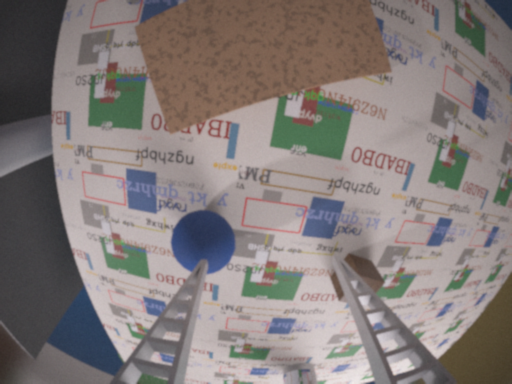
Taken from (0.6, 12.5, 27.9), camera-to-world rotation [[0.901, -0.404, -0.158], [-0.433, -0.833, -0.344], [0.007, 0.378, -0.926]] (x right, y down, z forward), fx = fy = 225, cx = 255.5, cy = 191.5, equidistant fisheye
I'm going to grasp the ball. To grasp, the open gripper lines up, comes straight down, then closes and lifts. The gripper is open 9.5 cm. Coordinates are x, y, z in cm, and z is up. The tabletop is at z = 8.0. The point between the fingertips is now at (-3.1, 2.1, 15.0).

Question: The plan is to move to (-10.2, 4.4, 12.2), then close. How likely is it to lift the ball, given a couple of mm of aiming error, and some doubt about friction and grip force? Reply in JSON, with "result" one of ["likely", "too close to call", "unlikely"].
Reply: {"result": "too close to call"}

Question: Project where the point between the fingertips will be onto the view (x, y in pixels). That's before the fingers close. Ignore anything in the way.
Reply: (185, 248)

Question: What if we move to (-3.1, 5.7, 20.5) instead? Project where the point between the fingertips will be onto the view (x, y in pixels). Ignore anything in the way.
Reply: (246, 284)

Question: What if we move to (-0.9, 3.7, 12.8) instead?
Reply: (286, 219)
